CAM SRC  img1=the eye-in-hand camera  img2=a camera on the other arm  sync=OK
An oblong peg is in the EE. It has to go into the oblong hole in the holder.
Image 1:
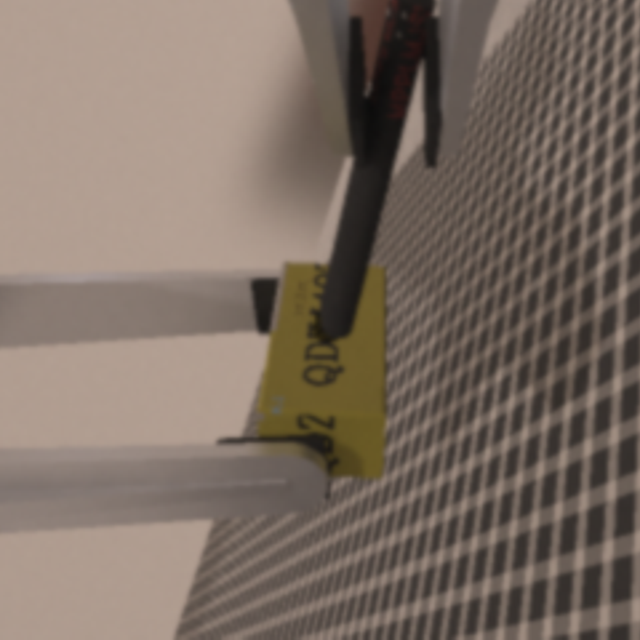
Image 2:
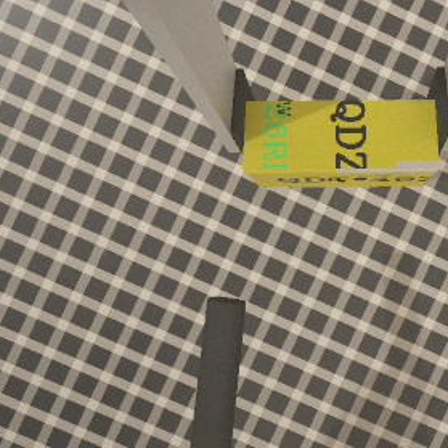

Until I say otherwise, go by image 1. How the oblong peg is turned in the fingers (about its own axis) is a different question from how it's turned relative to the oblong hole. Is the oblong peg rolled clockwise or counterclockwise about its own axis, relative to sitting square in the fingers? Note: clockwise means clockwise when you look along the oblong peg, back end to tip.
Counterclockwise
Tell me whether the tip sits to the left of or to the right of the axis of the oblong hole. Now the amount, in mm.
Right, 1.4 mm
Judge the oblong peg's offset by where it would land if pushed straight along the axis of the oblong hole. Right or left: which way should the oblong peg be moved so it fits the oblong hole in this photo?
left
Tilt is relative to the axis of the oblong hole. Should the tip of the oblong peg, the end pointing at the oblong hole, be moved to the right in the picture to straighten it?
Yes
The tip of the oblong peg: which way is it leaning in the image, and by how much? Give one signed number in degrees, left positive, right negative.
8.4°
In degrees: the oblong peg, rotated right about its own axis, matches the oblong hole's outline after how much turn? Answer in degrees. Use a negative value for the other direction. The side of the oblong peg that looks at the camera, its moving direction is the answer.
-12.1
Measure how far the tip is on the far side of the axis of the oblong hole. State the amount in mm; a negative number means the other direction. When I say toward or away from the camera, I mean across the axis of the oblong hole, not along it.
-30.2
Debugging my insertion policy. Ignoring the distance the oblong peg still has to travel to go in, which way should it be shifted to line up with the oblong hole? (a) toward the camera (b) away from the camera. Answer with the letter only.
b
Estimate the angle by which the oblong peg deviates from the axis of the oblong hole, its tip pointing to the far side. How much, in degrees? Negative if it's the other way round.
5.1
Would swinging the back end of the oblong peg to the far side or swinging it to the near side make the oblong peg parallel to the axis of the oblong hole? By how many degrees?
Far side, 5.1°
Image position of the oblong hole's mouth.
(328, 324)
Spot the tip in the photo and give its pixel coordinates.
(335, 318)
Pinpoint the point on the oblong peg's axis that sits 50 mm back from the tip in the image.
(389, 96)
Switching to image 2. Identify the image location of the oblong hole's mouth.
(347, 180)
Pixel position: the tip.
(226, 299)
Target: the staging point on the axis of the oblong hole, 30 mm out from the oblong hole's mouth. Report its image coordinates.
(348, 305)
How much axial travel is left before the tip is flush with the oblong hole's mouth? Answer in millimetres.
28.7 mm
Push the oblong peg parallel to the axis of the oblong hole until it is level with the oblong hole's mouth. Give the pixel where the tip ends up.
(233, 182)
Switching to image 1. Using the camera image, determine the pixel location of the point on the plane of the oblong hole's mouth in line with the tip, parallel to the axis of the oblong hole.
(331, 433)
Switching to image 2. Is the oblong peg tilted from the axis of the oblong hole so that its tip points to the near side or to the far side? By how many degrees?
Near side, 9.0°
